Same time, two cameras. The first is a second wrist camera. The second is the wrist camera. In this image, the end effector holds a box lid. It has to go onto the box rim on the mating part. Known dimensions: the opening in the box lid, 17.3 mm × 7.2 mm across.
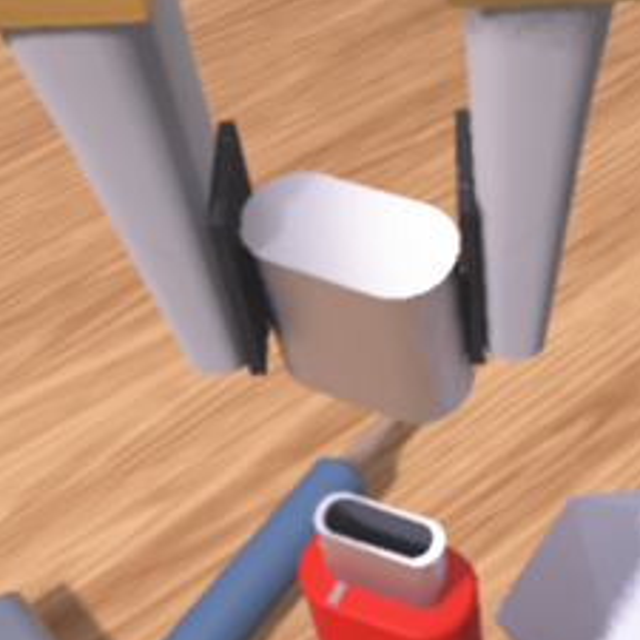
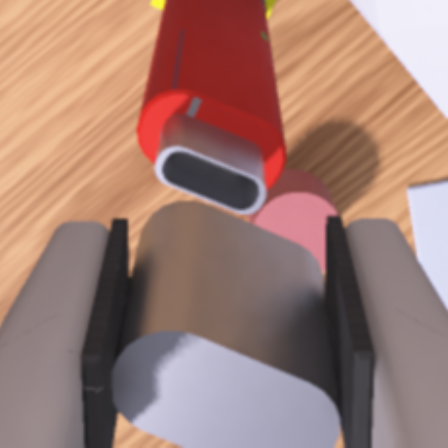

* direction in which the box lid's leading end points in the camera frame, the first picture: [0.04, 0.57, 0.82]
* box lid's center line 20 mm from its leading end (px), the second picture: [226, 389]
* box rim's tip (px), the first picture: [378, 528]
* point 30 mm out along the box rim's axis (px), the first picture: [349, 382]

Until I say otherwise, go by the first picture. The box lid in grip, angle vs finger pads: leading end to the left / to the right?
right
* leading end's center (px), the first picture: [378, 364]

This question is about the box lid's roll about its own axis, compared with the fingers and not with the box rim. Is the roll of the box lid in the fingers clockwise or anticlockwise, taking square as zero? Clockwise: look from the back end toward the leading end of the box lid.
clockwise
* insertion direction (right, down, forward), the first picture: [0.01, 0.61, 0.80]
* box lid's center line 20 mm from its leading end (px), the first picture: [350, 247]

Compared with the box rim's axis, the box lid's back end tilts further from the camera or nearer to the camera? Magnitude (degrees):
nearer, 2 deg

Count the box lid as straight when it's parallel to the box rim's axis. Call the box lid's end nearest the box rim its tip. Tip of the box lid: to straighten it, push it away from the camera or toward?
Toward
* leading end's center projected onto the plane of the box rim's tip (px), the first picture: [400, 500]
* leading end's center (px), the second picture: [231, 262]

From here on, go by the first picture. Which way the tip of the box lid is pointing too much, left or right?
It points too much to the right.

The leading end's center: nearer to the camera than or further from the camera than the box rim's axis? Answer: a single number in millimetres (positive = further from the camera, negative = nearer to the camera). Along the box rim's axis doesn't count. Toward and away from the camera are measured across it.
3.3

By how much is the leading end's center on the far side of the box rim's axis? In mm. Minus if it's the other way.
3.3
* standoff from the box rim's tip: 27.7 mm

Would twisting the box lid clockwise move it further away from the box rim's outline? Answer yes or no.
Yes

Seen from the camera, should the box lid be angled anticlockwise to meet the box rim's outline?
Yes
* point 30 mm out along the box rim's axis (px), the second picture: [207, 304]
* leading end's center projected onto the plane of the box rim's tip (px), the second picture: [229, 155]
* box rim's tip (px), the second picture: [210, 180]
